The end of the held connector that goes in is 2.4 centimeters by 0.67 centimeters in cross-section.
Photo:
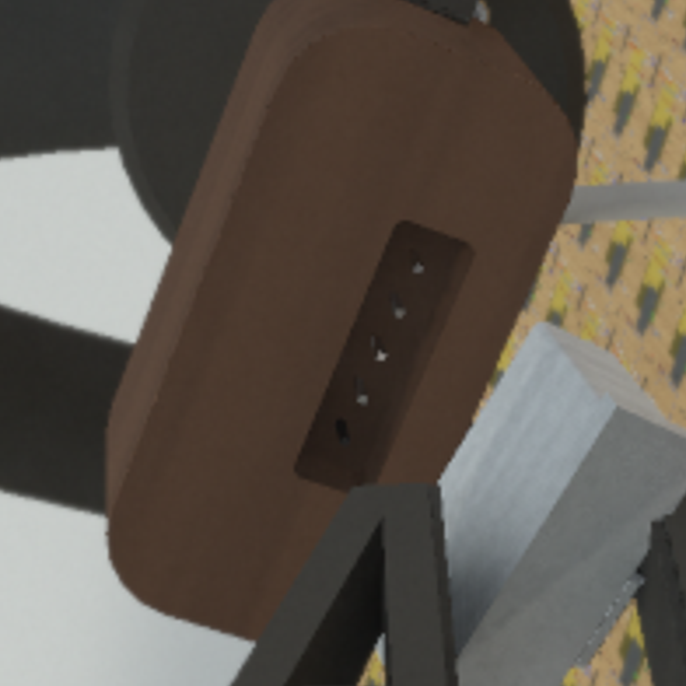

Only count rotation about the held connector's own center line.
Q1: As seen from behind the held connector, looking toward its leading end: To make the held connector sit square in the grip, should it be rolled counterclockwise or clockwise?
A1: Counterclockwise
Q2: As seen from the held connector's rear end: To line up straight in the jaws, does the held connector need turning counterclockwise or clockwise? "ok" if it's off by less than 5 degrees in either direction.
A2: Counterclockwise
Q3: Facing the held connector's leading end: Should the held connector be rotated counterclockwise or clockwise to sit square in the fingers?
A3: Clockwise
